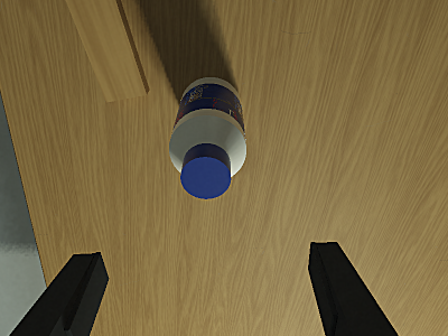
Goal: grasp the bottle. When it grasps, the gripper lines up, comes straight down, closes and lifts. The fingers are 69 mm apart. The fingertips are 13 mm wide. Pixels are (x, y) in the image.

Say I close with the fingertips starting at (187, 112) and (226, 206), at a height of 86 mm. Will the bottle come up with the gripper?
Yes.
